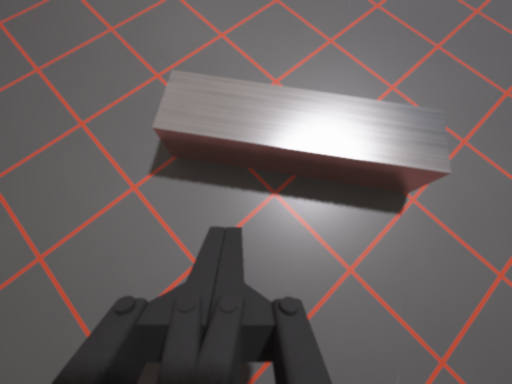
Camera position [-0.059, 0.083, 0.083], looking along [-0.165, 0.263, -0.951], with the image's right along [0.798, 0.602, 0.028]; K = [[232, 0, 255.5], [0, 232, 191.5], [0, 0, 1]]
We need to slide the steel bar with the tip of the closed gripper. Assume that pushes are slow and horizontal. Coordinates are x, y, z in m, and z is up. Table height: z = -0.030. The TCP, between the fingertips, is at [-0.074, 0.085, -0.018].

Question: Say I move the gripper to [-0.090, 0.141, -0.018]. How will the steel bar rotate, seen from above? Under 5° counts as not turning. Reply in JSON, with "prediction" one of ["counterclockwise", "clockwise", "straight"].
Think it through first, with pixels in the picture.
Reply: The push goes from [226, 241] to [271, 131].
In the picture, it goes mostly up.
The center of mass is at [297, 135].
The push's line passes left of the center of mass.
Pushing up, left of the center of mass, turns it clockwise.
Answer: {"prediction": "clockwise"}

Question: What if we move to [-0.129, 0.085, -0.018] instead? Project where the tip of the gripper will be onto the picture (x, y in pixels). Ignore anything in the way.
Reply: [134, 168]

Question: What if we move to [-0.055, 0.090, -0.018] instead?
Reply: [268, 259]

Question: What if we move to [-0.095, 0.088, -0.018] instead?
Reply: [193, 207]
